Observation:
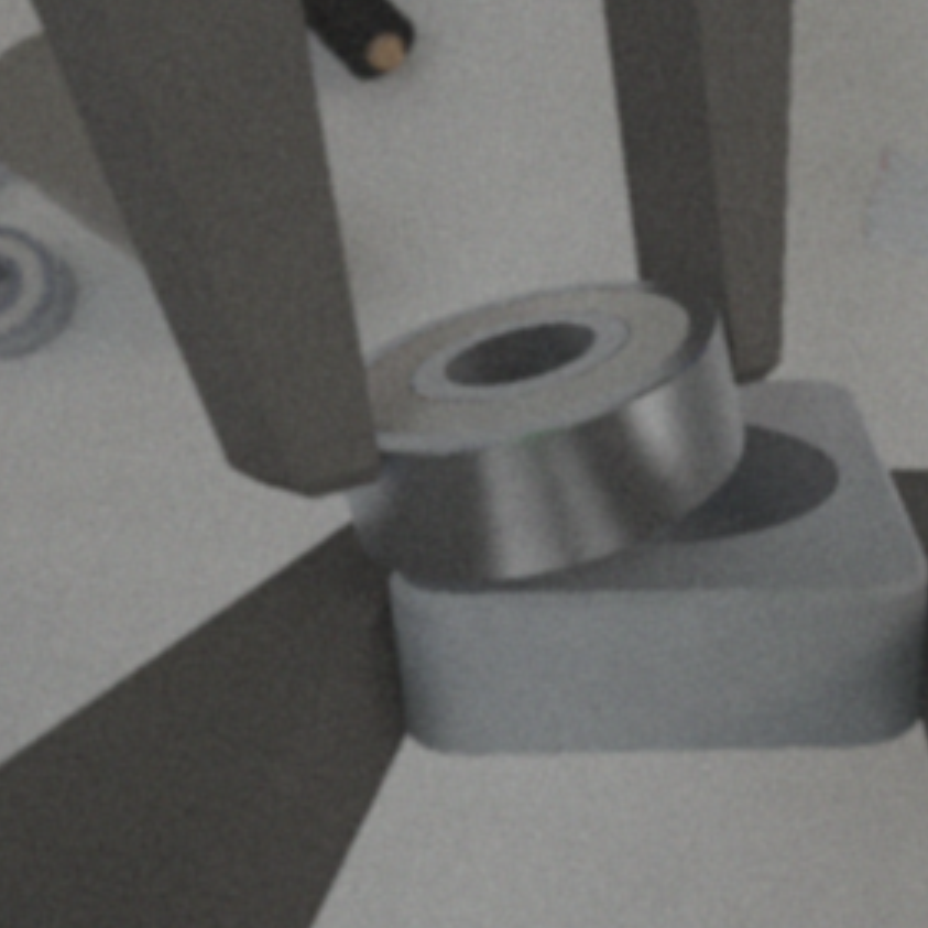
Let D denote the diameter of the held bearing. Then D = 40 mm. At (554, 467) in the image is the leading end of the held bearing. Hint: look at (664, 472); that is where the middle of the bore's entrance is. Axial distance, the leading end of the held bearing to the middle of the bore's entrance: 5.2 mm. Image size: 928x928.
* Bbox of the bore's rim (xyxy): [483, 419, 839, 543]
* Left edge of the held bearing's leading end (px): (361, 510)
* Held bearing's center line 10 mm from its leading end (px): (528, 380)
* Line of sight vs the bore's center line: 69.7°
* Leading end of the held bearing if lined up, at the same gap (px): (662, 429)
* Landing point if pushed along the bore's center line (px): (556, 514)

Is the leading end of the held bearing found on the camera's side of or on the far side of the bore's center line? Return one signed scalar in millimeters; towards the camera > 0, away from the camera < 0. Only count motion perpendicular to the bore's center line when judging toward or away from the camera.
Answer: 11.2

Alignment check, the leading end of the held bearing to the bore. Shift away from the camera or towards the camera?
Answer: Away

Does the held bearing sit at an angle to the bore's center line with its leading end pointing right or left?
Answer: Right

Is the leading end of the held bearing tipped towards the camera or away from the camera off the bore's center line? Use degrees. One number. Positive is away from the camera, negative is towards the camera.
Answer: 6.9

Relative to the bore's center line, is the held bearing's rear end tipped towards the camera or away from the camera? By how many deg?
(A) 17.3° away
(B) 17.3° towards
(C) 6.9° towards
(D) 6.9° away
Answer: C
